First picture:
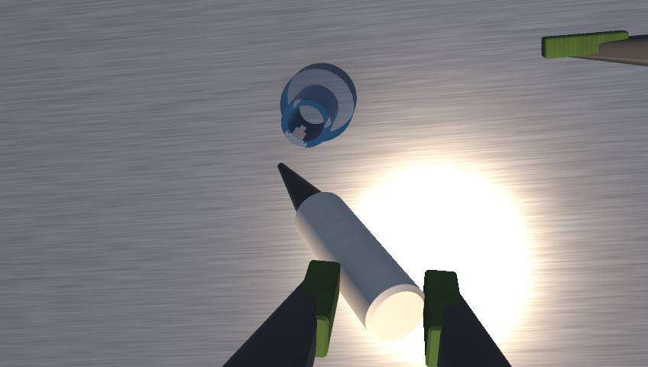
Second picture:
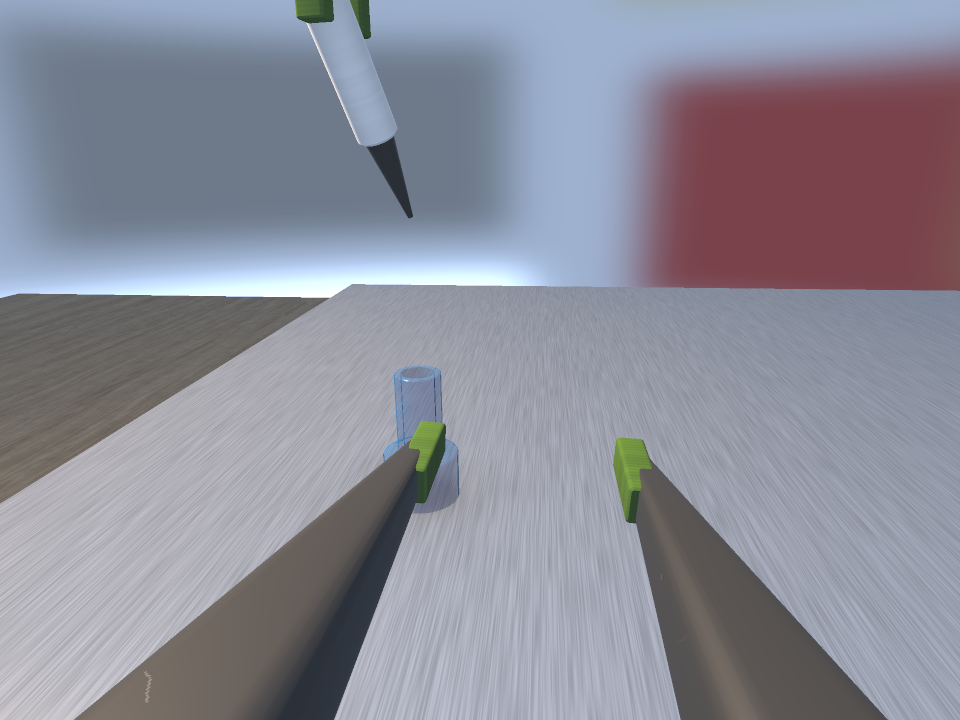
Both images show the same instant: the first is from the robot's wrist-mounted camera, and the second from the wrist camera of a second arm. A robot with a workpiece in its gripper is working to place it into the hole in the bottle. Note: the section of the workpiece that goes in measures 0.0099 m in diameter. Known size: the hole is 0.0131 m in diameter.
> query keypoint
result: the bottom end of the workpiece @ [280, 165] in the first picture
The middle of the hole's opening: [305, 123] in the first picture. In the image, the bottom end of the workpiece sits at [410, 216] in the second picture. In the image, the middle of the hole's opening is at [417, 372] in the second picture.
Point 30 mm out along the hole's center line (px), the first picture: [293, 142]
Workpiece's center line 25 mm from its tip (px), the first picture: [312, 206]
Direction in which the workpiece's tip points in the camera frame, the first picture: [-0.37, -0.43, 0.83]
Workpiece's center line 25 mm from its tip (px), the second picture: [384, 150]
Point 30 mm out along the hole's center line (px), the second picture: [414, 295]
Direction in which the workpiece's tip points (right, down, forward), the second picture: [0.27, 0.69, 0.67]
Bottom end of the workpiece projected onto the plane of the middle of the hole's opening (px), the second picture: [417, 373]
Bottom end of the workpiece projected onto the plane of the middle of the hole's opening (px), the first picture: [307, 122]
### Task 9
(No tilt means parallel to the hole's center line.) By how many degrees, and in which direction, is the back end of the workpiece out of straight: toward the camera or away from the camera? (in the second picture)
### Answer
24°, toward the camera
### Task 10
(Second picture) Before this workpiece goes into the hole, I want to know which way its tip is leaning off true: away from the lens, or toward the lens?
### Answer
Away from the lens
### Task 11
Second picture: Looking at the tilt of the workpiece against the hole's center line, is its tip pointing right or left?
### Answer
Right
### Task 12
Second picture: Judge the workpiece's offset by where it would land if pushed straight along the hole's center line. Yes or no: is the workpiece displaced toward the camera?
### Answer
Yes
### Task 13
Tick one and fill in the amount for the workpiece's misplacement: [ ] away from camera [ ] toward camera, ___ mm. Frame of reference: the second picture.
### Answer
Toward camera, 1 mm
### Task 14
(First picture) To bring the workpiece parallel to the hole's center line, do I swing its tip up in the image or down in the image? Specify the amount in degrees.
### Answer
10 deg down
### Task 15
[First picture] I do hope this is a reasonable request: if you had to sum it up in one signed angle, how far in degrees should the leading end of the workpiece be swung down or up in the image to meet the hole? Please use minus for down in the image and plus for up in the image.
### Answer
-10°
